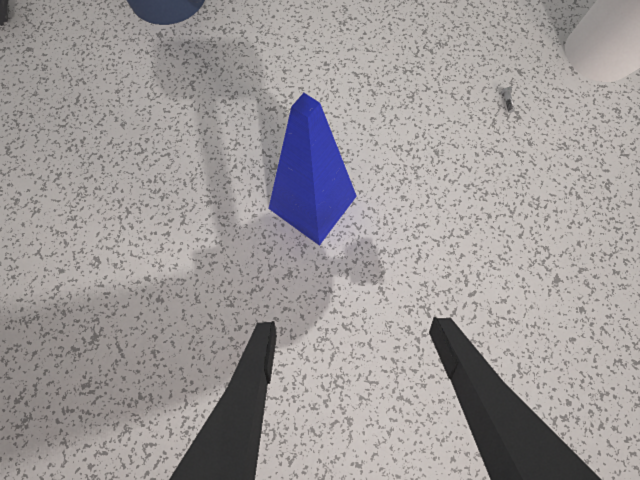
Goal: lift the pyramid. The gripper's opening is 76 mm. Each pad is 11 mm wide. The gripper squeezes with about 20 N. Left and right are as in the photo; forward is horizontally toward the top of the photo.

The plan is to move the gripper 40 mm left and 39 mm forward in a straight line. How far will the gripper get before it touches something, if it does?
All the way
